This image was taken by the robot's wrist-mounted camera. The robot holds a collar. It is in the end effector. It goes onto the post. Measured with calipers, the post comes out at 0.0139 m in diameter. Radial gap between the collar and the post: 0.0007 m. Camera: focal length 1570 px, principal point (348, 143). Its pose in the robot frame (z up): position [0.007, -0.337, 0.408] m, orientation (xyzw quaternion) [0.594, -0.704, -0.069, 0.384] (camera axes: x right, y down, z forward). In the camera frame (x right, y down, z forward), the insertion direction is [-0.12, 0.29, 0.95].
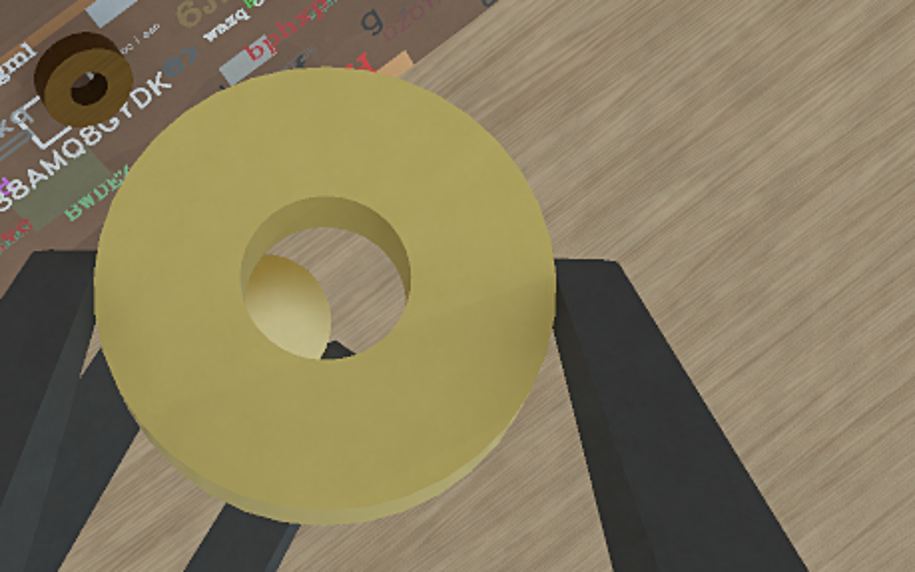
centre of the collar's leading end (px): (325, 303)
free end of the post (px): (263, 320)
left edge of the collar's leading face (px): (106, 304)
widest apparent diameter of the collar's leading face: 436 px
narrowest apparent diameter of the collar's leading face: 418 px
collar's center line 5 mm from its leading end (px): (325, 288)
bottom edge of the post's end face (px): (262, 388)
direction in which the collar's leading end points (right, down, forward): [-0.02, 0.38, 0.93]
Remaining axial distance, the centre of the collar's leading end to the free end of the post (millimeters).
Unclear from nearly end-on: probably 5 to 22 mm. A look from the side would settle it.
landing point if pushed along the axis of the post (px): (312, 329)
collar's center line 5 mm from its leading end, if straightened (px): (330, 292)
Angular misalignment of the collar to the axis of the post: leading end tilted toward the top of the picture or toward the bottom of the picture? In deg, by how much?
down, 5°
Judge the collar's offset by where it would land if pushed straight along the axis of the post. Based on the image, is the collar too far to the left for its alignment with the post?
No
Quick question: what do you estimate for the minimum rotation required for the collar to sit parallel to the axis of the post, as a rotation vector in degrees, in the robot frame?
[3, -7, -2]
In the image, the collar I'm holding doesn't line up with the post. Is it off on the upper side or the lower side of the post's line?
lower
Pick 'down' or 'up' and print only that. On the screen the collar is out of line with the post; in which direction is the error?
down
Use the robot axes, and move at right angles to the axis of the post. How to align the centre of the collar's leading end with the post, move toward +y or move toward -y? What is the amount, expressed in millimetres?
+y, 4 mm
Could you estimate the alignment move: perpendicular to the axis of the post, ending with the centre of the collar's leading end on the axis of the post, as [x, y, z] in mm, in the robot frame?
[0.9, 4.2, -2.6]
